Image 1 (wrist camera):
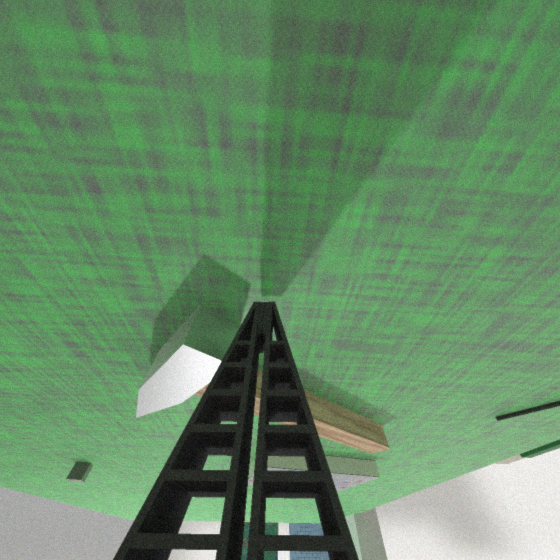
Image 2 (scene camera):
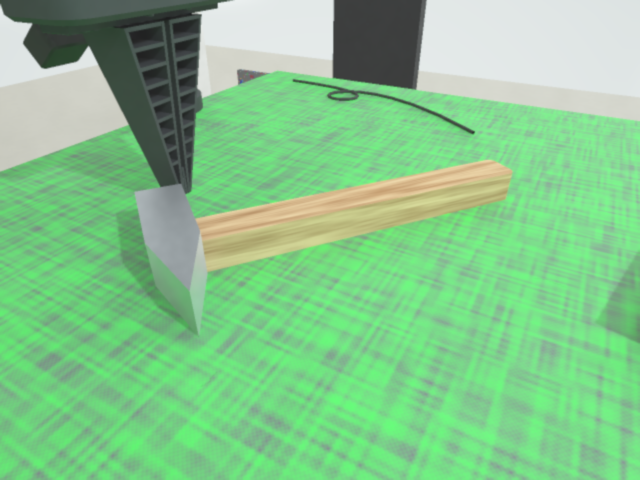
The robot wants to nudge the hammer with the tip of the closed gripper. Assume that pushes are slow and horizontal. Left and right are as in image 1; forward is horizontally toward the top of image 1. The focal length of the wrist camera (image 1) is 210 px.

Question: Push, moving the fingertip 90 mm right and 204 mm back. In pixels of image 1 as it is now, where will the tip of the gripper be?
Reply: (347, 431)

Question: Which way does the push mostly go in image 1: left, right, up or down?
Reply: down

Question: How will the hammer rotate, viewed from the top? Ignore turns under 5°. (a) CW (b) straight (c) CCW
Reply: a

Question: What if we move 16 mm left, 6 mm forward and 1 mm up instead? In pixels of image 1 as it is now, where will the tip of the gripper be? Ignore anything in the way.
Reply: (237, 305)

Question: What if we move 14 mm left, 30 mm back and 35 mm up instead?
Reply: (238, 395)
